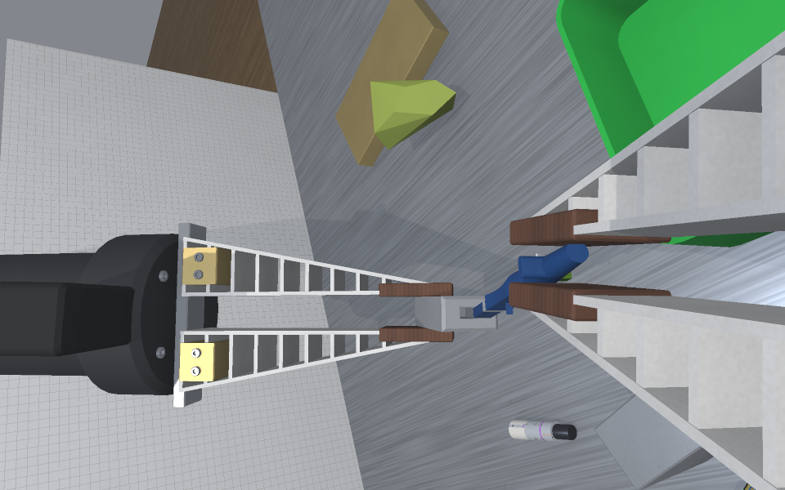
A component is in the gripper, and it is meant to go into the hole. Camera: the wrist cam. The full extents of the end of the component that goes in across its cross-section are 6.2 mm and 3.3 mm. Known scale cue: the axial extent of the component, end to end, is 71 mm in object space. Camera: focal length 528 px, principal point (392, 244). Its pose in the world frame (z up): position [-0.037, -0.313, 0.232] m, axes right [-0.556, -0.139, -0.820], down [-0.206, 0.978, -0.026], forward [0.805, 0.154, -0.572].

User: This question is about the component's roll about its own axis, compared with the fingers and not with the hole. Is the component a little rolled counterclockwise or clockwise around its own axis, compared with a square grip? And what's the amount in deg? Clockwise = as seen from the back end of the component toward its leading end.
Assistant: 0°

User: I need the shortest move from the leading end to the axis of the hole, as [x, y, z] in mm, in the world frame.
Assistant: [-0.9, 0.1, -1.6]

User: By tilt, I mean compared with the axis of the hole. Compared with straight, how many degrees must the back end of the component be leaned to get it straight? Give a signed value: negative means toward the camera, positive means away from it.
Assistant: +2°

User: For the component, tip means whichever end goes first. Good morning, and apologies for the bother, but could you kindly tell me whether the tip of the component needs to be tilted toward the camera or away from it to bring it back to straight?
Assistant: Toward

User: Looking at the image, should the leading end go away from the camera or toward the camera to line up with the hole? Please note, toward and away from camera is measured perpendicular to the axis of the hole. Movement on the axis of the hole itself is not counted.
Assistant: away

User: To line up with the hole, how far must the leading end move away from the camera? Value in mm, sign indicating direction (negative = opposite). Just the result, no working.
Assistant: 1.8

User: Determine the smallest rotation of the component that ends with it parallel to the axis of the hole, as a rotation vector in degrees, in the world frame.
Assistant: [-5, -2, -11]

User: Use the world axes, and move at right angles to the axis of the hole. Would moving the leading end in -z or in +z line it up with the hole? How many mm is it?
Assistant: -z, 1.6 mm

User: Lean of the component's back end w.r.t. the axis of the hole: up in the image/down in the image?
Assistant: up
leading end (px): (481, 313)
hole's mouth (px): (469, 312)
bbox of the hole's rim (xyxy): [460, 307, 478, 318]
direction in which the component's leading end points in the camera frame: [-0.14, 0.32, 0.94]
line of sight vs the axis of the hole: 17°
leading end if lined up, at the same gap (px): (486, 314)
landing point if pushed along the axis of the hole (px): (464, 312)
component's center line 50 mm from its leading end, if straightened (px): (544, 318)
